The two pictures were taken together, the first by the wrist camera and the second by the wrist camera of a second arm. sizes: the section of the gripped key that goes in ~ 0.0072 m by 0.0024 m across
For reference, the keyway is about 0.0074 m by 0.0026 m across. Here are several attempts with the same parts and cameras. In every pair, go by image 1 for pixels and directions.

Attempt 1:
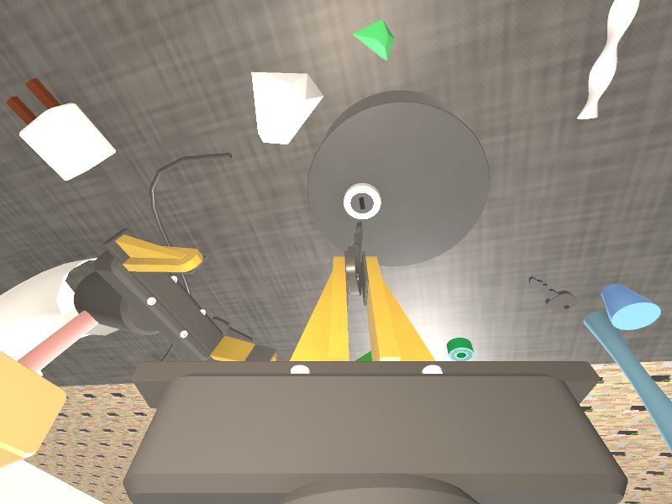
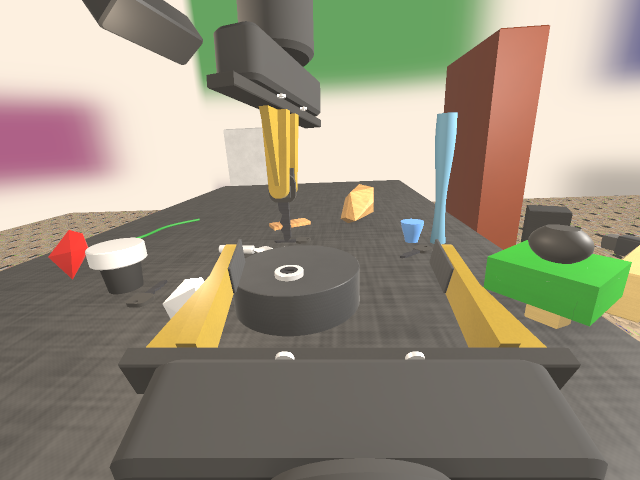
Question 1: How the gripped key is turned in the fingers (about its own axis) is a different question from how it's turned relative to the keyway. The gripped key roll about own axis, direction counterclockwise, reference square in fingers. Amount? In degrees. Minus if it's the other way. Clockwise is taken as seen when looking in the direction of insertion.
10.6

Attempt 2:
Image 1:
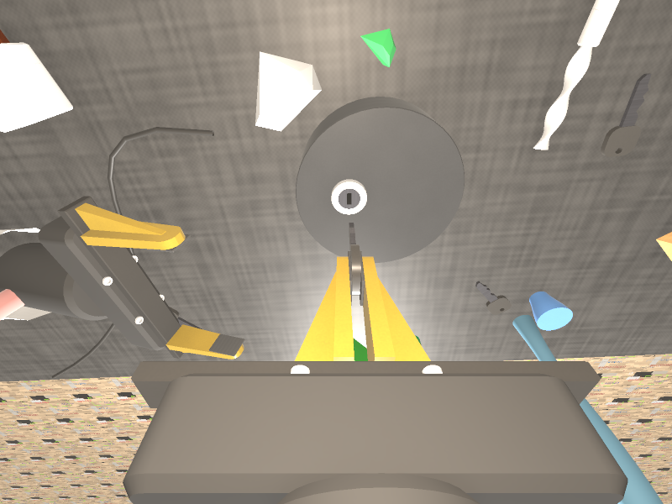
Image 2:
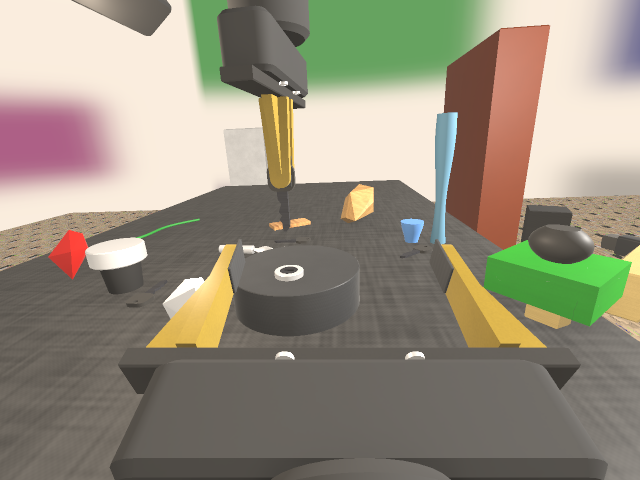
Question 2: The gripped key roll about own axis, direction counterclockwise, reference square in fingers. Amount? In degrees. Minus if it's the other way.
0.0

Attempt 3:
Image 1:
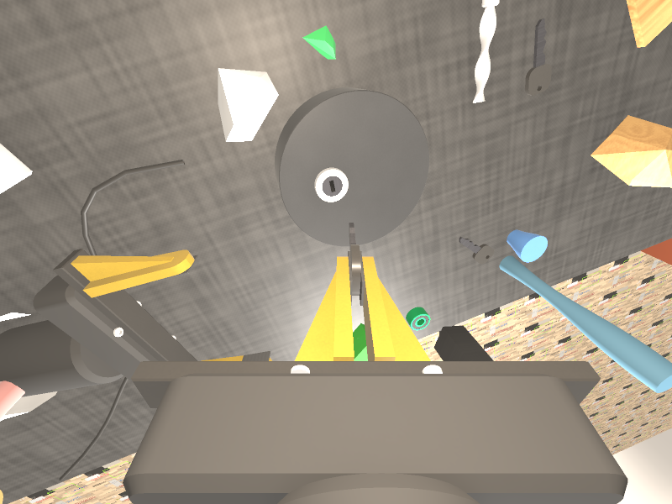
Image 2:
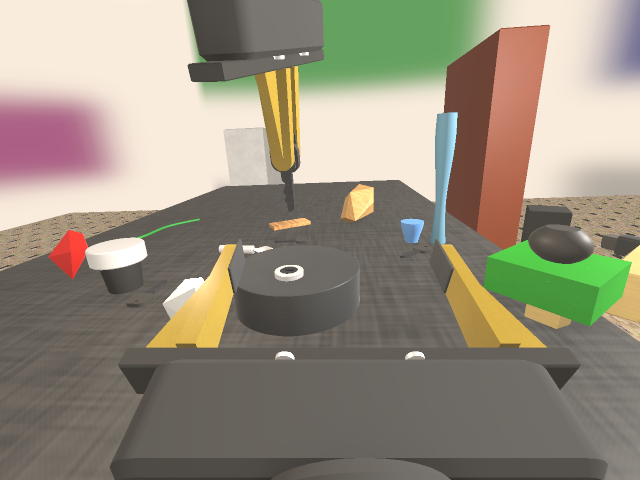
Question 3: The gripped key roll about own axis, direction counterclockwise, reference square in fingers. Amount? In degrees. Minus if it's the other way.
0.0

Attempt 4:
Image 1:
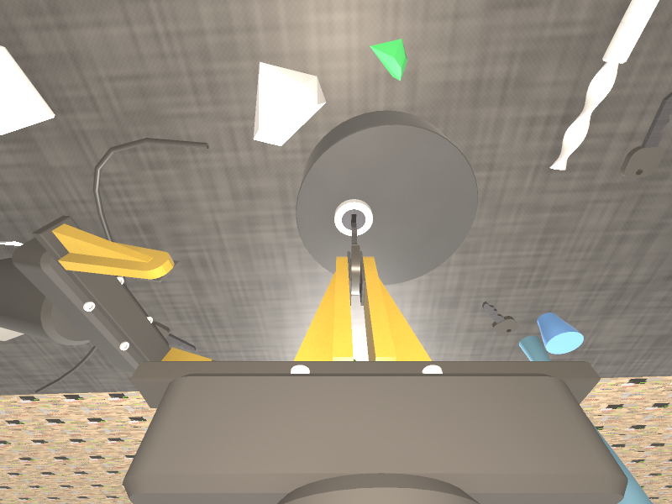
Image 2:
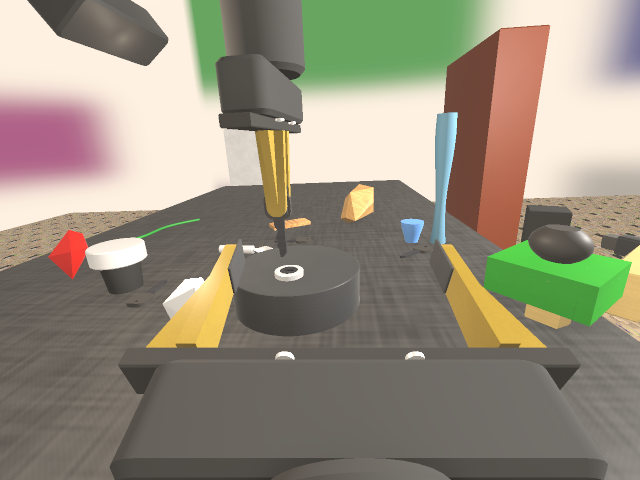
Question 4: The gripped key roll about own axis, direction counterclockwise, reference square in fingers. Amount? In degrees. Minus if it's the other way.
0.0

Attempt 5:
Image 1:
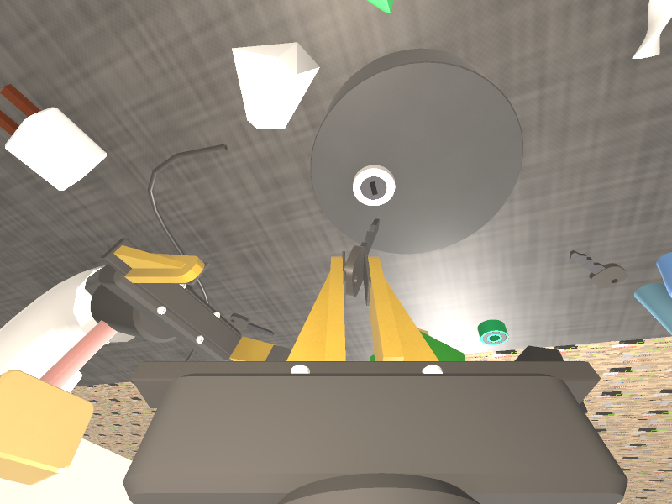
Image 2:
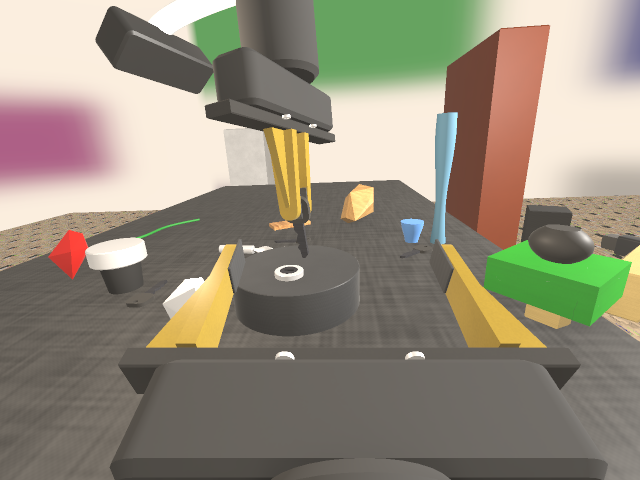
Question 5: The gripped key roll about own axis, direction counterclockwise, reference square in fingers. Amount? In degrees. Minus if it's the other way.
6.2

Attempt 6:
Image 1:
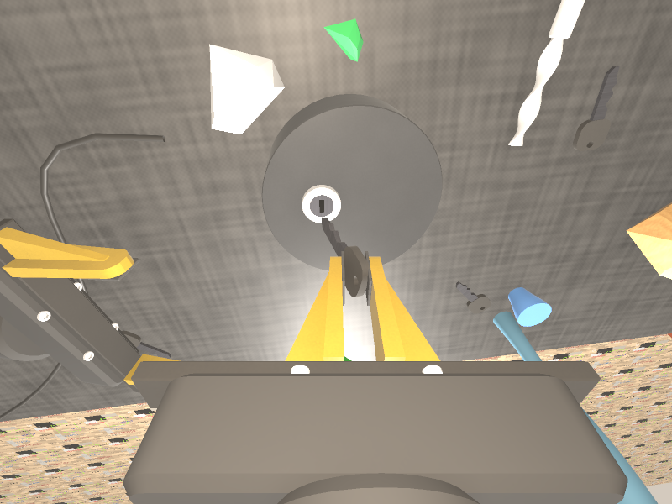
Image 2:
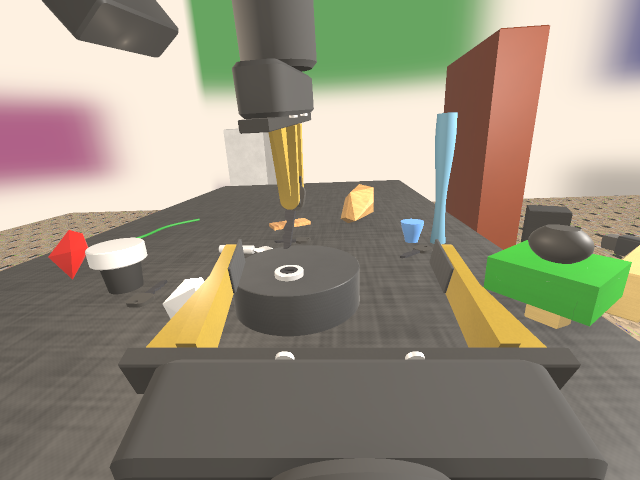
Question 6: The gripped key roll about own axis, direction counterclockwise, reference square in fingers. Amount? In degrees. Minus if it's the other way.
-12.1
